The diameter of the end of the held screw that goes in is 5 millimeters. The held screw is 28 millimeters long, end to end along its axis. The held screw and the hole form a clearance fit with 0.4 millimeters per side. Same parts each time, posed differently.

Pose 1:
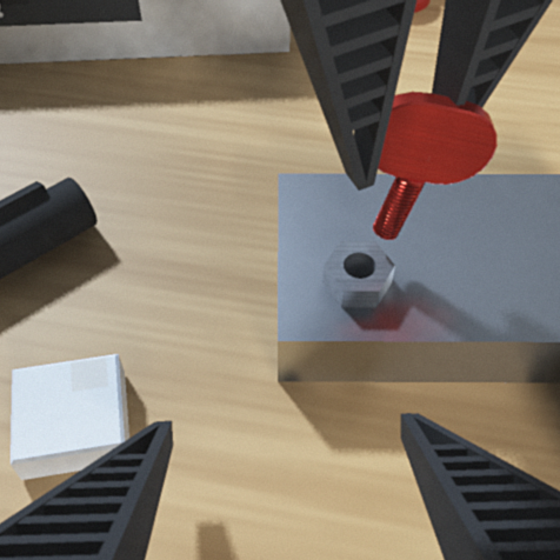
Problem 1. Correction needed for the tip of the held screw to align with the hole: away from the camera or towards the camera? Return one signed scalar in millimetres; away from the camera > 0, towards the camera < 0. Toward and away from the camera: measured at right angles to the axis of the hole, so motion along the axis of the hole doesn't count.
-6
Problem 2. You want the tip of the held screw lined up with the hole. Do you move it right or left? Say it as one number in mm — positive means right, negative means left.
-3
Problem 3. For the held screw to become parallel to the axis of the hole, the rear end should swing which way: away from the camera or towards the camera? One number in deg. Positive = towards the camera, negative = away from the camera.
10

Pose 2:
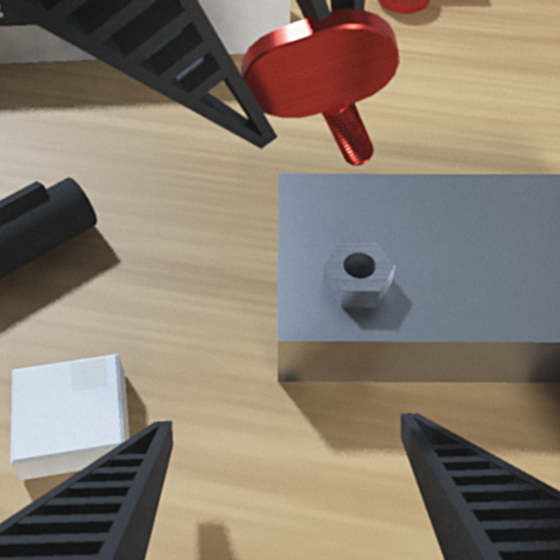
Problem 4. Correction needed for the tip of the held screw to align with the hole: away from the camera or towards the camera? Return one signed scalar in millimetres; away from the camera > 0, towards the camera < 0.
-4
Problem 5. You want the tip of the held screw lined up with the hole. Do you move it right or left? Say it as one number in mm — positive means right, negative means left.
3
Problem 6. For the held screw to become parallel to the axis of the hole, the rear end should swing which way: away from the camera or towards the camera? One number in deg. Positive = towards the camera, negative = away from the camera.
-12

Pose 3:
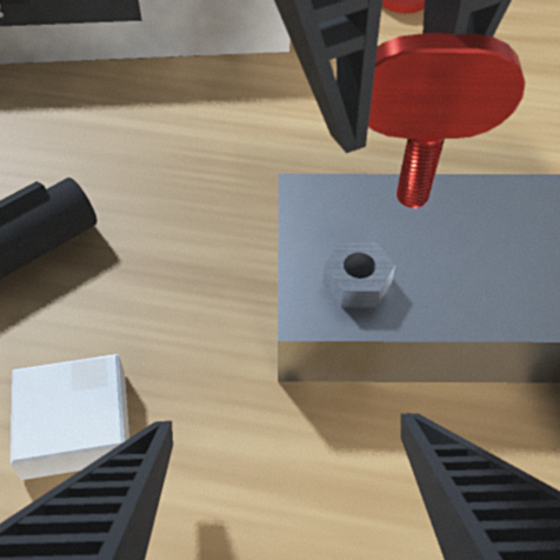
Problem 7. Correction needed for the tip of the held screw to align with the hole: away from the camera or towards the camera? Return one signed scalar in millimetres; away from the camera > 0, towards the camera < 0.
4
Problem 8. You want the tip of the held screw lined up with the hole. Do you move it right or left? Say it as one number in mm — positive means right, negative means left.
-6
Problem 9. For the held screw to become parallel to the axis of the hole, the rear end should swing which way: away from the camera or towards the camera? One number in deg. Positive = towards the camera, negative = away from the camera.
-1

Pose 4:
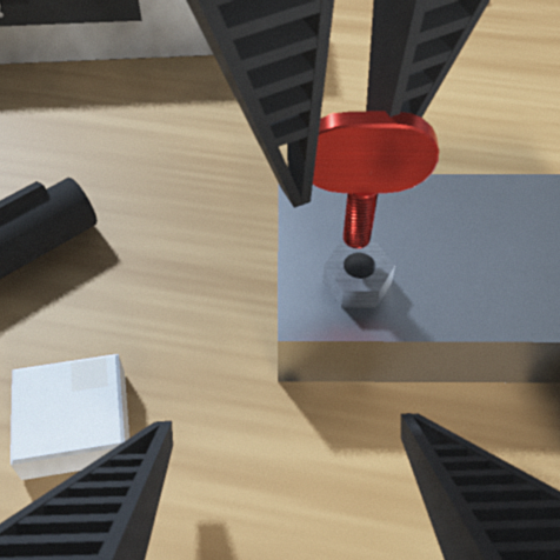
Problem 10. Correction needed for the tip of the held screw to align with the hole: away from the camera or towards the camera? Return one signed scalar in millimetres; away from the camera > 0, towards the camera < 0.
-2
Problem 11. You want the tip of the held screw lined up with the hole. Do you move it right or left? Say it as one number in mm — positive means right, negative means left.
1
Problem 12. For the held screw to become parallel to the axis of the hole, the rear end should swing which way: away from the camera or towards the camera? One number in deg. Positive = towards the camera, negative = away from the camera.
0
